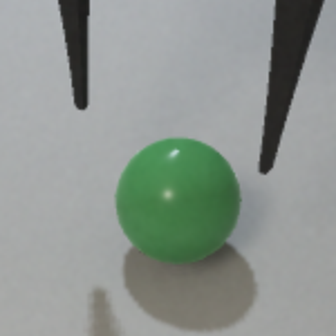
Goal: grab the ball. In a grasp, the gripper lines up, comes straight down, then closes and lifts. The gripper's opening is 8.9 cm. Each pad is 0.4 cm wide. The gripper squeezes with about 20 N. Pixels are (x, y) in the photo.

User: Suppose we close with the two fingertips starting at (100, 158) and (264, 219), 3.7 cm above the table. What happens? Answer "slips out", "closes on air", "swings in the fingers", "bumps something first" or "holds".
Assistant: holds
